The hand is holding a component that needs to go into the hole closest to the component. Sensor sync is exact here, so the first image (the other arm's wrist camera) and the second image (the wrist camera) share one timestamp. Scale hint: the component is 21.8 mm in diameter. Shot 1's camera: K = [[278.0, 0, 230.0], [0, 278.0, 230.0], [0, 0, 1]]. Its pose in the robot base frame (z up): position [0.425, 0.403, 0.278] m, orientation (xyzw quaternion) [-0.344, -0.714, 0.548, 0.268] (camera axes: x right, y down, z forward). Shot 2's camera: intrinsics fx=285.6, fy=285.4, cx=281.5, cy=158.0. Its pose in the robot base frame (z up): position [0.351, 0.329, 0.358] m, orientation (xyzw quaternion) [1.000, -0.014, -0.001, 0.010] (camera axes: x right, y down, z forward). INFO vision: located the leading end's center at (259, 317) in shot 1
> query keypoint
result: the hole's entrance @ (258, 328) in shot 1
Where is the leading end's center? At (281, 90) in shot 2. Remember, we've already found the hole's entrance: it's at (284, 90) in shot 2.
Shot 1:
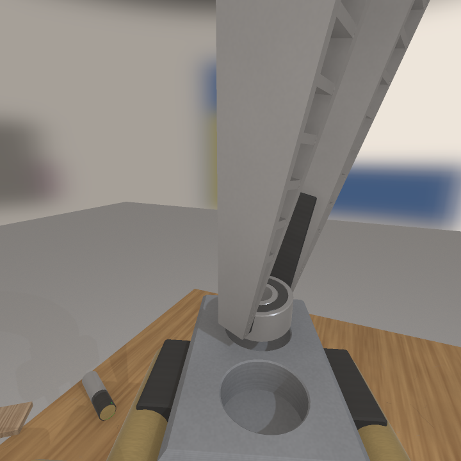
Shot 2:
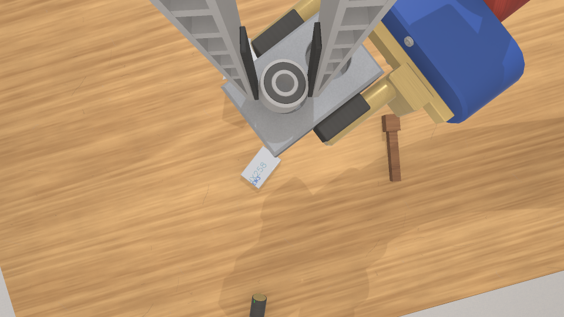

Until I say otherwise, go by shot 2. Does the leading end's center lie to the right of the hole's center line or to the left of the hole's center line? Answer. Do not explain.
Left
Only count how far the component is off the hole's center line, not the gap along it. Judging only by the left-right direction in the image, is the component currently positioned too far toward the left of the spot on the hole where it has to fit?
Yes
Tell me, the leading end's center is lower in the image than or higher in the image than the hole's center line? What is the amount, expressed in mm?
0.8 mm lower
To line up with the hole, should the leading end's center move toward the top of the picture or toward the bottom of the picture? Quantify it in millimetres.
0.8 mm up
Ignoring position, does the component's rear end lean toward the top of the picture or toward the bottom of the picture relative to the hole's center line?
Up
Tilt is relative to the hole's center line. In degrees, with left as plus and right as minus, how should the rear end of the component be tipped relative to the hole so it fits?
+10.4°
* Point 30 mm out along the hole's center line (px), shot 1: (263, 246)
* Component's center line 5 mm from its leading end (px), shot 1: (259, 305)
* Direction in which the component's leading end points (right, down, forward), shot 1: [0.03, 0.90, 0.43]
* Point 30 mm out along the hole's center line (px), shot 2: (284, 70)
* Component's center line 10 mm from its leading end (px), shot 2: (284, 83)
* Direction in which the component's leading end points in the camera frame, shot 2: [-0.17, 0.07, 0.98]
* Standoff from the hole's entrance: 3.4 mm
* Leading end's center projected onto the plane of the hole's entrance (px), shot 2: (281, 91)
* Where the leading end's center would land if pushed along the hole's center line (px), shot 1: (259, 325)
